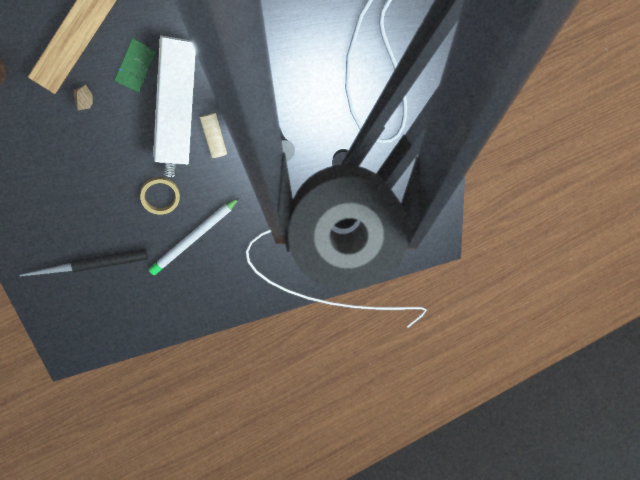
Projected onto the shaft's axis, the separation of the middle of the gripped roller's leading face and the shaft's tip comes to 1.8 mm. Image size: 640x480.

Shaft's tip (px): (343, 216)
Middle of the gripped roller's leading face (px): (343, 217)
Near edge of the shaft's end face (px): (343, 202)
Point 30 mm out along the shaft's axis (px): (343, 250)
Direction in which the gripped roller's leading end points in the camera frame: [-0.02, -0.35, 0.94]
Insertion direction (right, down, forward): [0.06, -0.34, 0.94]
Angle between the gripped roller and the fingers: 42 degrees

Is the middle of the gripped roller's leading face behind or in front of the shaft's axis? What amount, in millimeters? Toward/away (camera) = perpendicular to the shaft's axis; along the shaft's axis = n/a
0.2 mm in front

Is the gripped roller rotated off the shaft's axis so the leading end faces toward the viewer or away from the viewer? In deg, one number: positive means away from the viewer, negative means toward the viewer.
0
